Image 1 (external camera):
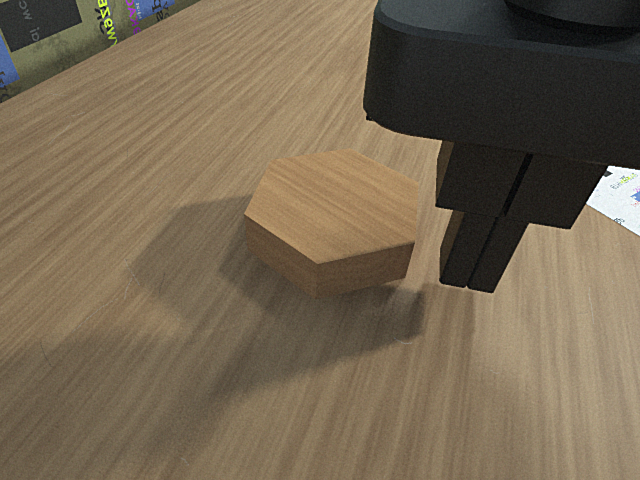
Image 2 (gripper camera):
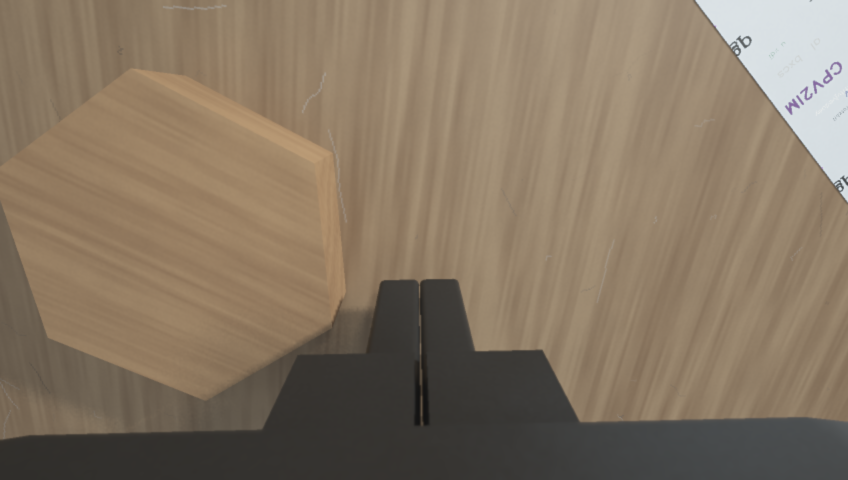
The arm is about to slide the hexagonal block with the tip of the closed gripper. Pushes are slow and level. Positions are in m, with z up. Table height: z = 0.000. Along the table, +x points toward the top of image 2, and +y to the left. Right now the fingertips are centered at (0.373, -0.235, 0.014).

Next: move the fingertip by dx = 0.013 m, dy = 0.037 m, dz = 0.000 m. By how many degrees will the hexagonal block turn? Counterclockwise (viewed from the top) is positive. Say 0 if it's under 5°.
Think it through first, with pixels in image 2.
The push goes from (419, 315) to (286, 273).
In image 2, it goes mostly left.
The center of mass is at (195, 241). Projected to the push's height, it's at (190, 245).
The push's line passes through the center of mass.
Pushing left, through the center of mass, slides it with almost no turn.
Answer: 0
